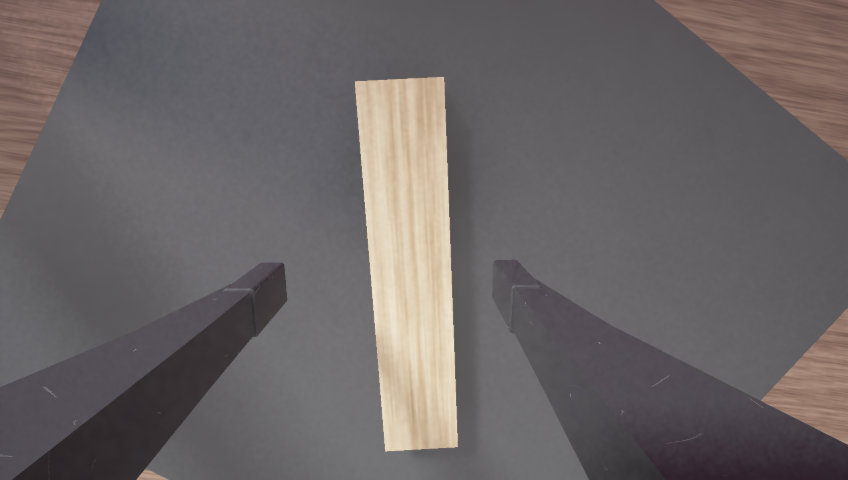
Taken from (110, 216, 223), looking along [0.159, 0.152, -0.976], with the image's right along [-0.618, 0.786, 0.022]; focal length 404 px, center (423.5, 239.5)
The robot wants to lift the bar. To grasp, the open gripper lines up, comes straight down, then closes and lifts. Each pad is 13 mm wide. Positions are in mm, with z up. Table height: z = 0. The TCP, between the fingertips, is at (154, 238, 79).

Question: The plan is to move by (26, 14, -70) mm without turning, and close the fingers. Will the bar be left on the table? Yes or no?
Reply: No

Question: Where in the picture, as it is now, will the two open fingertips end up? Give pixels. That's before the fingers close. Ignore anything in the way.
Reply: (319, 291) and (457, 289)

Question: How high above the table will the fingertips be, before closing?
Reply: 9 mm

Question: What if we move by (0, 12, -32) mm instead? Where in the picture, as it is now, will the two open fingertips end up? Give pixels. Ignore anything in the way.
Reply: (329, 274) and (498, 272)

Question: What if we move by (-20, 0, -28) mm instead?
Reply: (332, 226) and (509, 224)
